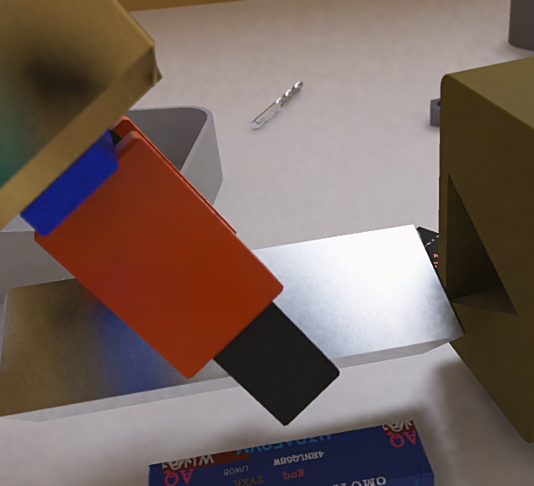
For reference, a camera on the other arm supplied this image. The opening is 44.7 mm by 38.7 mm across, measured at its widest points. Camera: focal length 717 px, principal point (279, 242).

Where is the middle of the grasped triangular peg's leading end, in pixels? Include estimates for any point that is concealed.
(435, 303)
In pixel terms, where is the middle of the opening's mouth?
(468, 262)
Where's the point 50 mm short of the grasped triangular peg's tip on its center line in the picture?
(261, 333)
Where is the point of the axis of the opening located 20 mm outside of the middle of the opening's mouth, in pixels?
(401, 280)
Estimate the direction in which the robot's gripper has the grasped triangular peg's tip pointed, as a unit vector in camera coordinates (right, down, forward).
[0.98, -0.15, 0.11]
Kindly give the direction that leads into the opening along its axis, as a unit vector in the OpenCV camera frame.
[0.96, -0.23, 0.17]
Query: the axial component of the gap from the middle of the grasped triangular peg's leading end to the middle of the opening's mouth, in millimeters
10.0 mm
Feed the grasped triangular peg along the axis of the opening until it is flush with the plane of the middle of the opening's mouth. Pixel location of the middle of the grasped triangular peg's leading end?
(468, 294)
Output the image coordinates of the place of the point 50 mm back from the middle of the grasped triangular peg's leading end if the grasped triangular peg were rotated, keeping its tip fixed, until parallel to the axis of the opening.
(265, 348)
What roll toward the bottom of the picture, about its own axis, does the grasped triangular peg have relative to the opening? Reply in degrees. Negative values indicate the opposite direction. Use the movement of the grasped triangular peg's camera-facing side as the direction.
-16.2
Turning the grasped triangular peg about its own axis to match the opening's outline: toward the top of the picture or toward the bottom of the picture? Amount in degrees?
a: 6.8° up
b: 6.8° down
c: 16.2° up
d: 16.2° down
d
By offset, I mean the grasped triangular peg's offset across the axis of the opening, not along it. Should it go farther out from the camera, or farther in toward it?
Farther in toward the camera, 6.1 mm.
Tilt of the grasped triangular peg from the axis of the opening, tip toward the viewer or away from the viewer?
Toward
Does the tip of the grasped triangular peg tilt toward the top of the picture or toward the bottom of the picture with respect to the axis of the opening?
Down
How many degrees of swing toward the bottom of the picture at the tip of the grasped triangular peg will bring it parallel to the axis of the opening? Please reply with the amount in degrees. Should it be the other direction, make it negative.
-4.9
